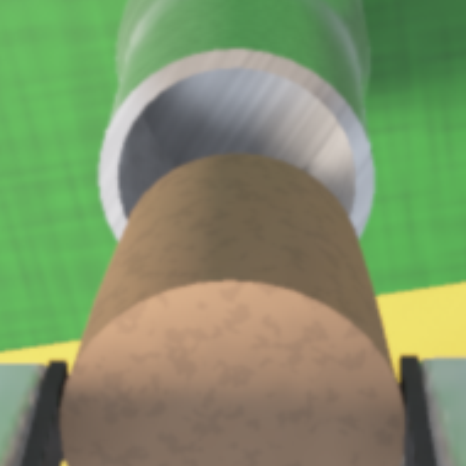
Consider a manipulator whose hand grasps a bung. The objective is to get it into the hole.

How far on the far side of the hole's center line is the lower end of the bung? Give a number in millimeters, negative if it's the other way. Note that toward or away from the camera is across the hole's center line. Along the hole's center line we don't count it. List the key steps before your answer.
Leading end at (240, 267), hole at (237, 184)
Gap along the axis ≈ 23.6 mm
Pushed straight in, it lands at (244, 178)
Its miss has a component of 6.0 px towards the camera
Scale that way ≈ 7.97 px/mm
Offset = 6.0 / 7.97 = 0.8 mm
Final answer: -0.8
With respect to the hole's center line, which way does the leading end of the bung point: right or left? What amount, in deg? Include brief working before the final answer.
Leading end at (240, 267)
30 mm back along its center line: (233, 422)
If it were straight, that would be at (233, 422)
The difference has a component of 0.0 px right
At about 11.66 px/mm, that's 0.0 / 11.66 = 0.0 mm
Its back end leans asin(0.0 / 30) = 0° that way
Final answer: 0 deg
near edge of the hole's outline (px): (242, 68)
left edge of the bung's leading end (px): (118, 261)
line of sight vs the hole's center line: 23 deg
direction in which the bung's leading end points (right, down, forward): [-0.03, -0.53, 0.85]
